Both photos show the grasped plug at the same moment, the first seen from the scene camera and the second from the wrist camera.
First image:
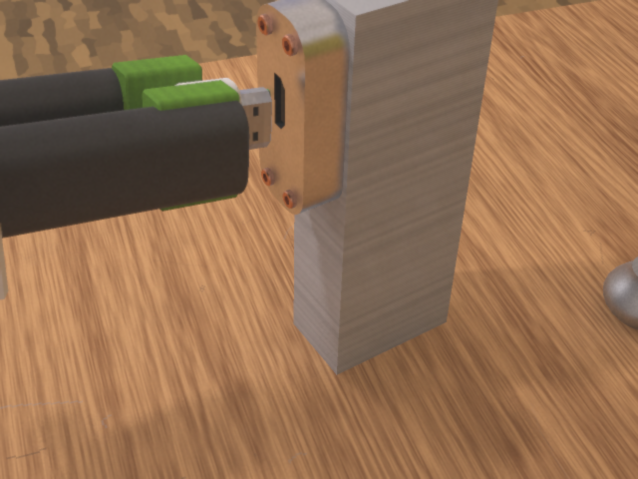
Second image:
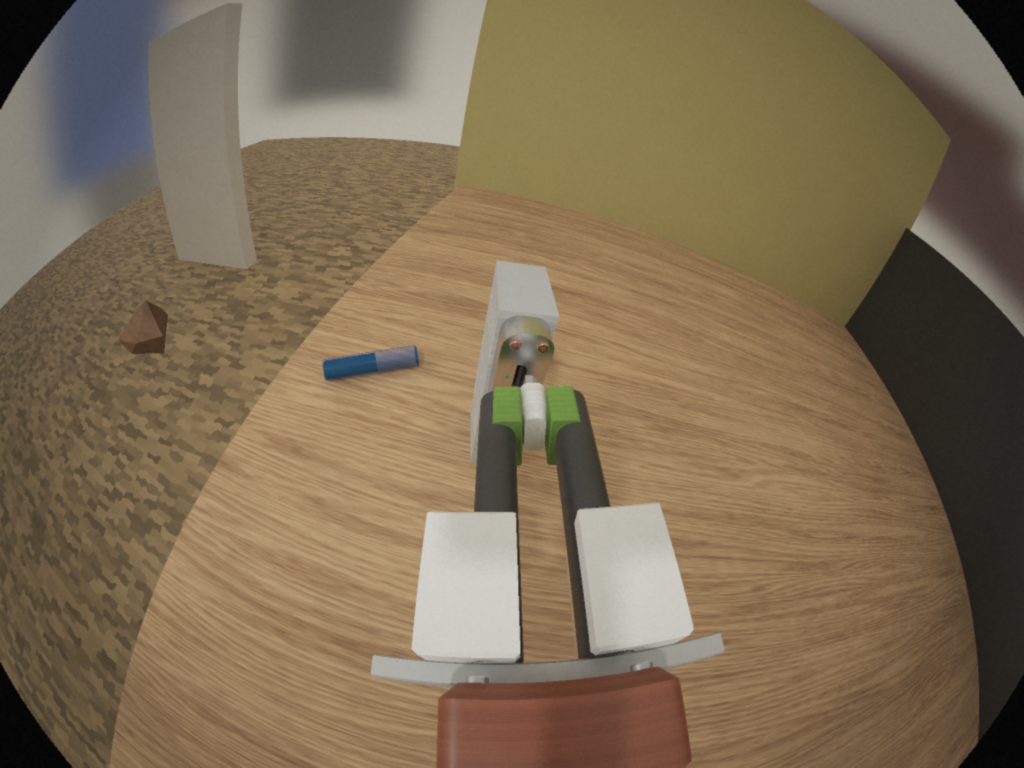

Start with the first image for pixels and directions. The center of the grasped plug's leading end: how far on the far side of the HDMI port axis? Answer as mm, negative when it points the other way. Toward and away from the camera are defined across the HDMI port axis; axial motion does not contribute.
-3.4
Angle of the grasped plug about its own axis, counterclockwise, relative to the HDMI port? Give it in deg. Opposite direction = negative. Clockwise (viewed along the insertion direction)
+11
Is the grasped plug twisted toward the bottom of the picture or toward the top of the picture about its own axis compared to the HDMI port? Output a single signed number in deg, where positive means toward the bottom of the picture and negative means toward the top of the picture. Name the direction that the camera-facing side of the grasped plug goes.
-11
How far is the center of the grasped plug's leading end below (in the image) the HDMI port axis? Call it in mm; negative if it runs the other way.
+2.6
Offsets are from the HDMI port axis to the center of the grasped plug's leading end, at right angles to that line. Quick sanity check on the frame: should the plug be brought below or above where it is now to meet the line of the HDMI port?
Above
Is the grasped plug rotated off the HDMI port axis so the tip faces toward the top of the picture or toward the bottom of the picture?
down
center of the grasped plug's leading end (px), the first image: (267, 118)
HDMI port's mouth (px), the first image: (279, 103)
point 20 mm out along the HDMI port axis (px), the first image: (205, 127)
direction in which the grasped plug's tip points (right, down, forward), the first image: [0.87, -0.19, 0.46]
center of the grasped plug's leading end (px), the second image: (530, 388)
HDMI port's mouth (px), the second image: (519, 377)
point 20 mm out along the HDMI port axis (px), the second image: (523, 414)
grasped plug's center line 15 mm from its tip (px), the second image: (532, 412)
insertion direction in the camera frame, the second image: [-0.07, -0.74, 0.67]
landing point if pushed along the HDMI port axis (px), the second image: (529, 378)
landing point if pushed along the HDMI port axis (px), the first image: (288, 111)
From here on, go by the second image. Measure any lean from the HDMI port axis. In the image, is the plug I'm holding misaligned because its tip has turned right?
Yes
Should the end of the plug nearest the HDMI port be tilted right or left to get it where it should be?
left
